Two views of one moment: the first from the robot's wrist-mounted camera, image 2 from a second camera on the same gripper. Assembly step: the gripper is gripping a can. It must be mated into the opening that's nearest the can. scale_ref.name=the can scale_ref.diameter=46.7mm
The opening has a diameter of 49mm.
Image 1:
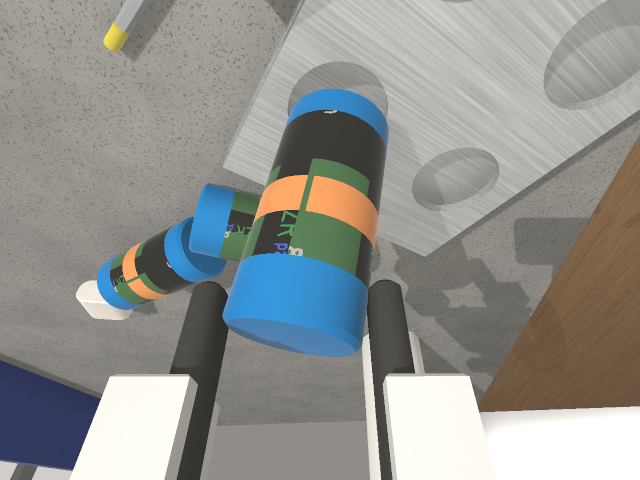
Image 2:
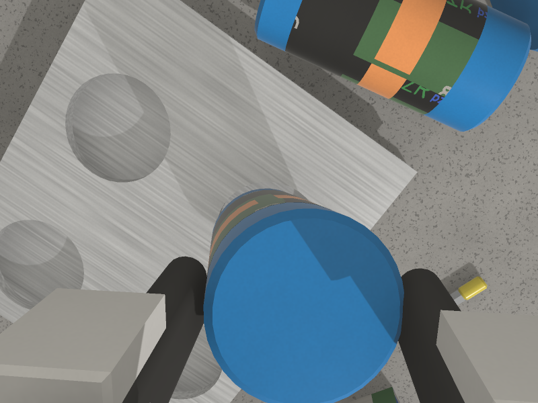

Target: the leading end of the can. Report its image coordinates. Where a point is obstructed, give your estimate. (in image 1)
(338,130)
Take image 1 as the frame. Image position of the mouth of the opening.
(337,113)
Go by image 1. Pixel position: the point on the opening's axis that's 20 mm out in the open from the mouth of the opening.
(338,137)
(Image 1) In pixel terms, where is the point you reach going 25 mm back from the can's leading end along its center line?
(328,171)
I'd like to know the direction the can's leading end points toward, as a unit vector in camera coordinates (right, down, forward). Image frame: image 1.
[0.19, -0.86, 0.47]
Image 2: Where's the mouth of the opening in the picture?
(268,233)
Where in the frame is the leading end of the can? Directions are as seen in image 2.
(265,241)
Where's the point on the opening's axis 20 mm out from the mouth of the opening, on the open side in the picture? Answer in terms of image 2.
(264,247)
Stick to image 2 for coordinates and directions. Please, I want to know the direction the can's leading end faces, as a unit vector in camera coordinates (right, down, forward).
[-0.11, -0.08, 0.99]
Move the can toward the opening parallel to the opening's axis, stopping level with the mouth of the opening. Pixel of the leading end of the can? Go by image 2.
(268,232)
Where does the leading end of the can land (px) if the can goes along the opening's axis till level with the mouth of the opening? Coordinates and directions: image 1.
(337,114)
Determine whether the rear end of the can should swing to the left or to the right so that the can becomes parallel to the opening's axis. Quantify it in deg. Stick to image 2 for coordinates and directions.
7.9° left
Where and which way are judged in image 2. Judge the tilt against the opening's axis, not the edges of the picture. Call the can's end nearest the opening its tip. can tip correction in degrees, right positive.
7.9
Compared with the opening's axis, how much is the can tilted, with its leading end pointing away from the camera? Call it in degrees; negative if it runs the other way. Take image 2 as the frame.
12.3
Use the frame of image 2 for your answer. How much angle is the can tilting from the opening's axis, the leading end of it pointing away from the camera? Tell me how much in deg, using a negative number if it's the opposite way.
12.3
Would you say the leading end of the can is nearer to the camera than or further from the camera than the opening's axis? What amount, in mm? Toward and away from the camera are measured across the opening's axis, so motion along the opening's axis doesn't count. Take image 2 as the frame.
0.6 mm nearer
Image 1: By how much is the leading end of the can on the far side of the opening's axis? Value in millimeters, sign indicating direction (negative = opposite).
0.6
